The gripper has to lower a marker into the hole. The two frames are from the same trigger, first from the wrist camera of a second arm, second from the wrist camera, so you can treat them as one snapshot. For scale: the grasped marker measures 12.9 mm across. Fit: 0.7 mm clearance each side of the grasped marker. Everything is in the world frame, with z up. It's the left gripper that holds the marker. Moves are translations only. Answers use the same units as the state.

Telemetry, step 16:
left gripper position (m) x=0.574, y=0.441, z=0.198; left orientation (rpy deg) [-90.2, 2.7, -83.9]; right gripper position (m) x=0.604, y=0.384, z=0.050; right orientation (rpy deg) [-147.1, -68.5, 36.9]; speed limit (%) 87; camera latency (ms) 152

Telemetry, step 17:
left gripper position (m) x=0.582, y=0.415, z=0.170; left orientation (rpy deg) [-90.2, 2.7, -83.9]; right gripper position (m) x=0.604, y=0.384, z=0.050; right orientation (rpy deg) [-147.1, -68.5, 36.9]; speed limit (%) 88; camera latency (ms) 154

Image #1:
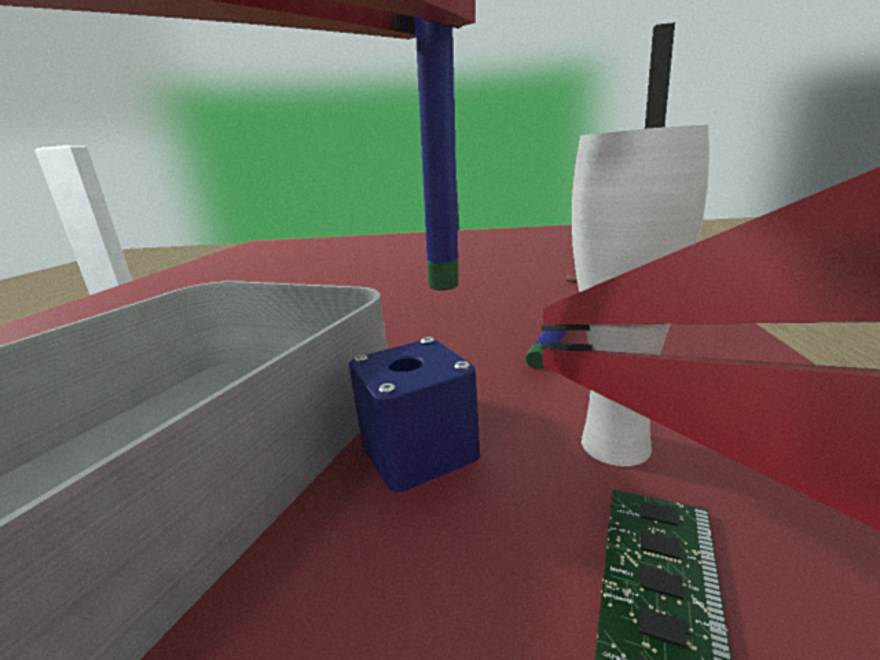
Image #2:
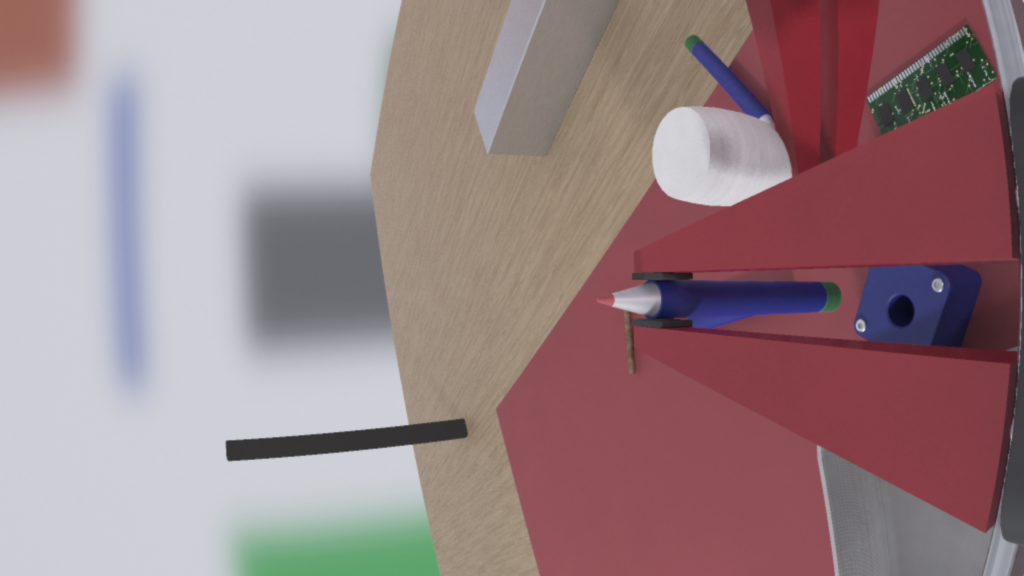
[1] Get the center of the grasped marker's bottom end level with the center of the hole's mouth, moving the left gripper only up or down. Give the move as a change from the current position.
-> x=0.000, y=0.000, z=-0.030

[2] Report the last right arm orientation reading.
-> [-147.1, -68.5, 36.9]
